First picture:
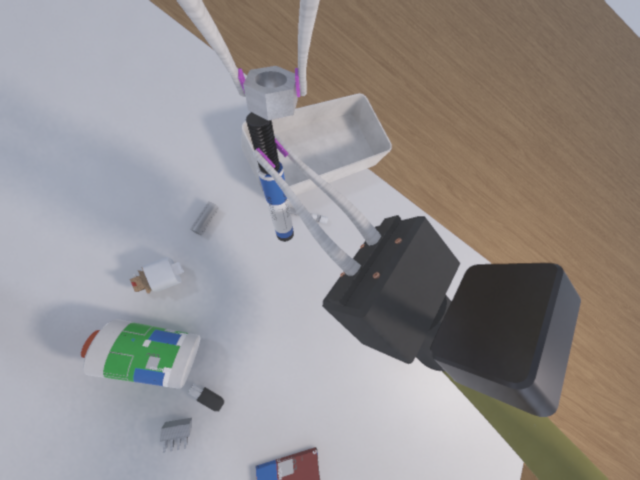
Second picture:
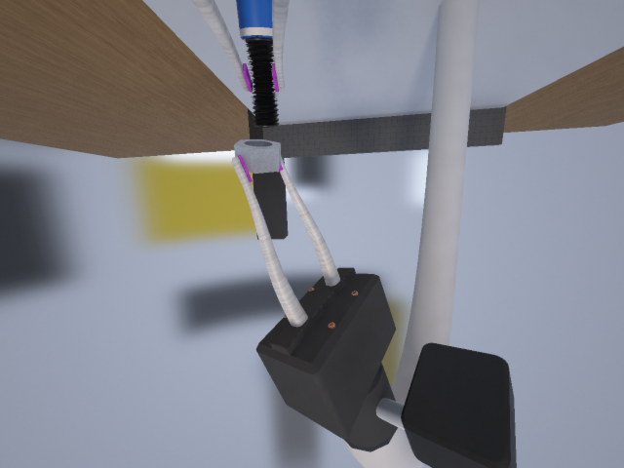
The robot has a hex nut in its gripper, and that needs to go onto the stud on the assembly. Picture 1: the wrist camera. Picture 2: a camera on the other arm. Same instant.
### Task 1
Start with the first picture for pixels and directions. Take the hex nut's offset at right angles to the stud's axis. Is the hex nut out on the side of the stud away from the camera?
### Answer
No
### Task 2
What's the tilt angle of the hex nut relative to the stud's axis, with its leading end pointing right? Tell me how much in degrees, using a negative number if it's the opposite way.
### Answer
-4
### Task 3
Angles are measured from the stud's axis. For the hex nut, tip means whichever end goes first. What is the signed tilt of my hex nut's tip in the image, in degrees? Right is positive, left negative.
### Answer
-4°
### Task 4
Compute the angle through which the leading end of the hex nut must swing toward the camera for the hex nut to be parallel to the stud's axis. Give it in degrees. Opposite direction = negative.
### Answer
-1
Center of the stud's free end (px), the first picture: (258, 117)
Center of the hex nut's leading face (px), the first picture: (273, 105)
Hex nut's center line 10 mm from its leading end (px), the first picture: (271, 86)
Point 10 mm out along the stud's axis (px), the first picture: (254, 100)
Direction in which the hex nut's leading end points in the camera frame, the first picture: [-0.04, 0.50, 0.86]
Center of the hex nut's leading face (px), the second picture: (258, 143)
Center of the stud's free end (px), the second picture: (266, 125)
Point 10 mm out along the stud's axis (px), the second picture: (268, 142)
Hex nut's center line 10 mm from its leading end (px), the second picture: (259, 160)
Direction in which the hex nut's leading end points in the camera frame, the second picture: [0.07, -0.84, -0.54]
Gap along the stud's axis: 8.3 mm
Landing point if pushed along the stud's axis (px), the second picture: (257, 128)
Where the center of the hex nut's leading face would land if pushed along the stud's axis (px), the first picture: (275, 119)
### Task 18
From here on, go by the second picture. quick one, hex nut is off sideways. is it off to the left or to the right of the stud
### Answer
to the left
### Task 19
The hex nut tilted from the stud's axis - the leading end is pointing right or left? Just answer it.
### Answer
Right
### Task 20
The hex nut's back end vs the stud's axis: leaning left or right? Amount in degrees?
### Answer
4° left
